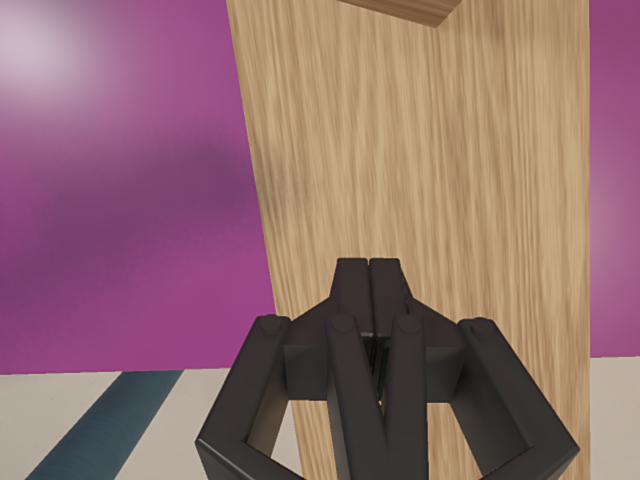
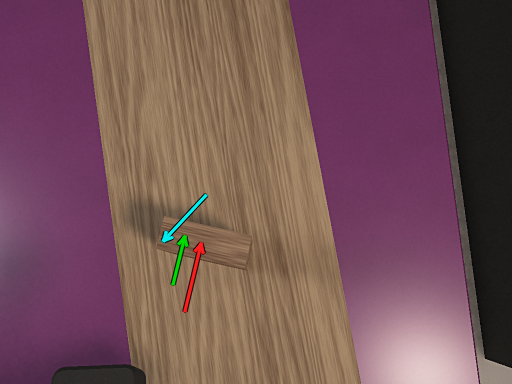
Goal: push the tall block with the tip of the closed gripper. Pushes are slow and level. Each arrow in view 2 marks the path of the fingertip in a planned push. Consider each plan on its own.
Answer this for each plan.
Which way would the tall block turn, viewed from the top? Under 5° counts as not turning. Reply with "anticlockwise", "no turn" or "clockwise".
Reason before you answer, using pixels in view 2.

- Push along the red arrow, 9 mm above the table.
Center of mass: (209, 245)
Path: (184, 311) to (201, 244)
Looking along the push, its line passes 12 mm left of the center of mass.
Pushing on the left turns it clockwise.
Answer: clockwise

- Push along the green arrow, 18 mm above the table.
Center of mass: (209, 245)
Path: (173, 284) to (184, 236)
Looking along the push, its line passes 26 mm left of the center of mass.
Pushing on the left turns it clockwise.
Answer: clockwise
